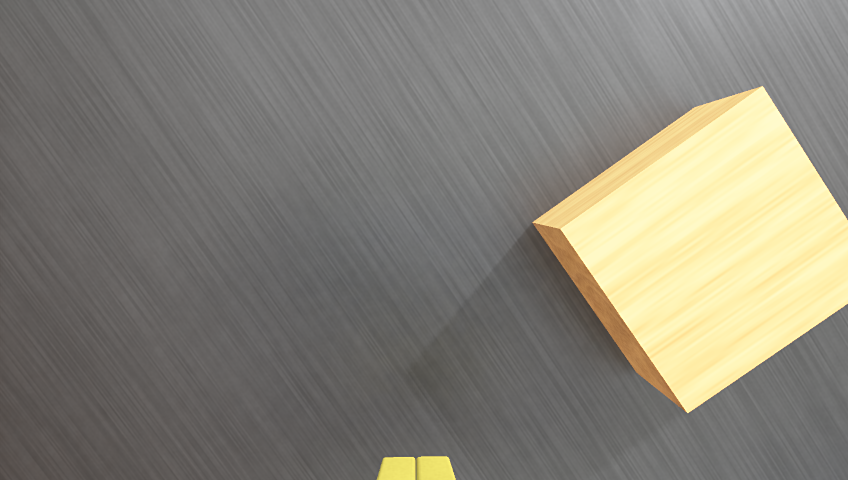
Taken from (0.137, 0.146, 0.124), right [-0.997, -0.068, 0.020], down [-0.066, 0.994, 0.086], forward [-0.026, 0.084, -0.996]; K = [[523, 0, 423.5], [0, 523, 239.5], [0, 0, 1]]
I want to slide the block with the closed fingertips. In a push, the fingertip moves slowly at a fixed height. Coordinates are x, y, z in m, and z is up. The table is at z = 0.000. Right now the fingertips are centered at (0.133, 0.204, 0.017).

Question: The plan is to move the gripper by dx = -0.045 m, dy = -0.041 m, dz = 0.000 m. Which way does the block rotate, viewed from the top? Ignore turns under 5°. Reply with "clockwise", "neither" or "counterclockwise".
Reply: neither
